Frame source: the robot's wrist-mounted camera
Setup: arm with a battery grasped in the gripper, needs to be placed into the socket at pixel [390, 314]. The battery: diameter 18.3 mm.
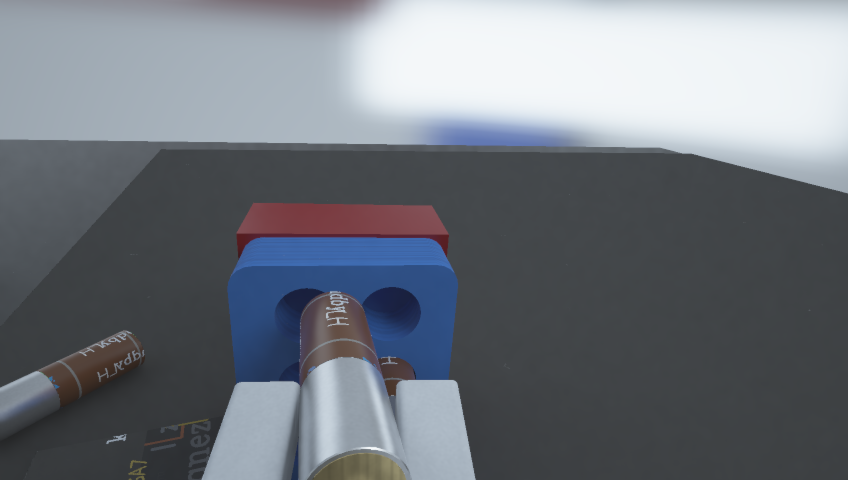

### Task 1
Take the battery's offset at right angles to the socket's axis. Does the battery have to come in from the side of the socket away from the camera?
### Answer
No

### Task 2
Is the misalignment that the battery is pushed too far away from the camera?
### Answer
No

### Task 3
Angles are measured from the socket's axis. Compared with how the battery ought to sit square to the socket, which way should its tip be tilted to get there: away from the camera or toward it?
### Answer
Toward it

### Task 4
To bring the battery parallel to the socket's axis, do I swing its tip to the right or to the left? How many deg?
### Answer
4 degrees right

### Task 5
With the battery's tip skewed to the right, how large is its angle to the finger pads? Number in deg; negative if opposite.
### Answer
-8
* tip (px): [333, 320]
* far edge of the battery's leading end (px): [336, 348]
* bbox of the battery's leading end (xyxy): [300, 290, 365, 349]
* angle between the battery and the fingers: 15 degrees
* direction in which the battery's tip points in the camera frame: [-0.24, -0.29, 0.93]

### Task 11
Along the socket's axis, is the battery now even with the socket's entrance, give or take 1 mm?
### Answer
no
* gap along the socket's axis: 8.7 mm
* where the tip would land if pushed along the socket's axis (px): [333, 305]
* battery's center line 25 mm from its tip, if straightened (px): [332, 374]
